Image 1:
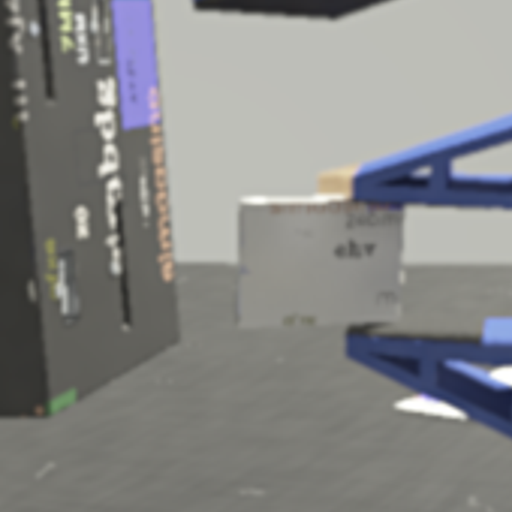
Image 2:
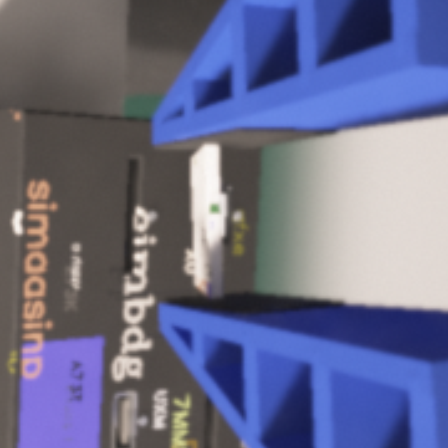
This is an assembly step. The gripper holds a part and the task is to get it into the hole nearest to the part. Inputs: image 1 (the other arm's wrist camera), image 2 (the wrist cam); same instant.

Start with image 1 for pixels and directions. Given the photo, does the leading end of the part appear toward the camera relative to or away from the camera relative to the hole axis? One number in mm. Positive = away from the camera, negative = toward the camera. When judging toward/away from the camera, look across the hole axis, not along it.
1
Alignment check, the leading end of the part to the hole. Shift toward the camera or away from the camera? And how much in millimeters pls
Toward, 1 mm
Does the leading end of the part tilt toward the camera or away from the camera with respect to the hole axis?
Toward
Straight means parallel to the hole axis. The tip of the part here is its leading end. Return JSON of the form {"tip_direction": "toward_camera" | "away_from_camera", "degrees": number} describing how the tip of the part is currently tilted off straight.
{"tip_direction": "toward_camera", "degrees": 34}
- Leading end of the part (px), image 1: (238, 264)
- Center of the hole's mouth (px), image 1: (122, 264)
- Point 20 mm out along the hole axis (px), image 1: (220, 261)
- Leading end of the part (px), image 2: (199, 222)
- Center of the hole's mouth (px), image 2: (133, 215)
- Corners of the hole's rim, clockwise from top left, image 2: (130, 158), (141, 158), (136, 272), (125, 273)
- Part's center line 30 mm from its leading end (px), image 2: (213, 221)
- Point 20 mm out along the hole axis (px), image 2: (190, 224)
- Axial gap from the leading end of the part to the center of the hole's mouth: 23 mm
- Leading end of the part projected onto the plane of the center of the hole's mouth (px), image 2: (131, 212)
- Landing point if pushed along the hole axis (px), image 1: (124, 267)
